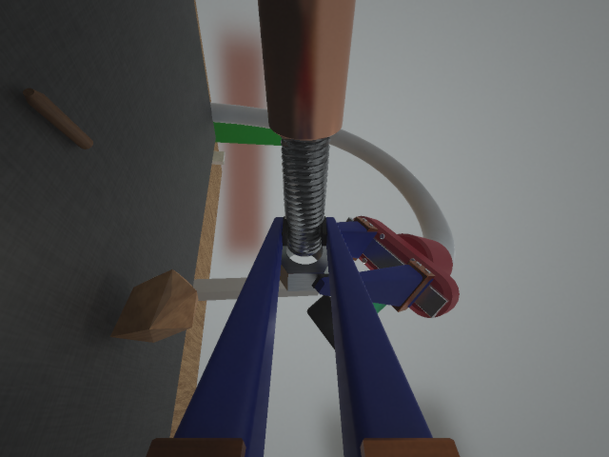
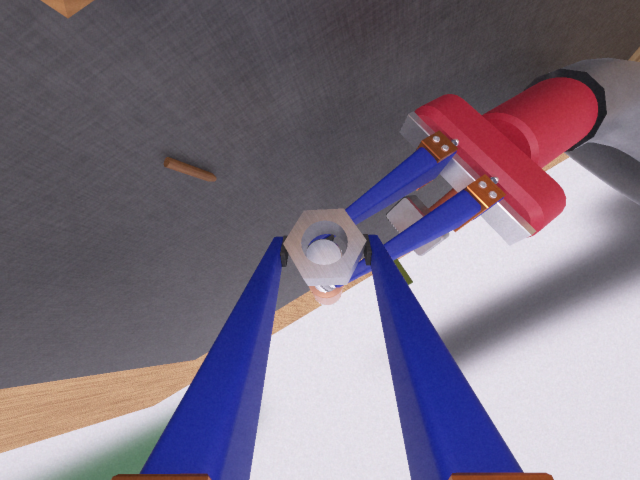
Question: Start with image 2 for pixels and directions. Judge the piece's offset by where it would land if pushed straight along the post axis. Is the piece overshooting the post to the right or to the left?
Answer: right
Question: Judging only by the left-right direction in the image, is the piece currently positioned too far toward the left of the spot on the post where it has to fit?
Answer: No
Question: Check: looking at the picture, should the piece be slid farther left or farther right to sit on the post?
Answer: Farther left
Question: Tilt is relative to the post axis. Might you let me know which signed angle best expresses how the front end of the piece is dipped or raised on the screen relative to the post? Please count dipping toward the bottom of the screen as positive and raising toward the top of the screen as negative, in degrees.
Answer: +2°
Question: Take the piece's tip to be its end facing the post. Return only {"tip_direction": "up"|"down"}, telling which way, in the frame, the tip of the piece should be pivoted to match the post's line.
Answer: {"tip_direction": "up"}
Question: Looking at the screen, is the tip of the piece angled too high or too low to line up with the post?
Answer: Too low
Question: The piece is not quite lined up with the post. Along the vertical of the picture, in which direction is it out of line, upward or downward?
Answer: Upward
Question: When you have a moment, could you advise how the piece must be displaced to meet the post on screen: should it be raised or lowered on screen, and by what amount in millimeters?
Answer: Lowered, 1.2 mm
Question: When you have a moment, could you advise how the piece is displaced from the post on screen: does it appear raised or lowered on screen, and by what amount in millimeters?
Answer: Raised, 1.2 mm
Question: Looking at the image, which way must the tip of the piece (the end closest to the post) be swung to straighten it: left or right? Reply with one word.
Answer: left
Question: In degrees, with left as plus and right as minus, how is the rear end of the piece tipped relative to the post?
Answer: +3°
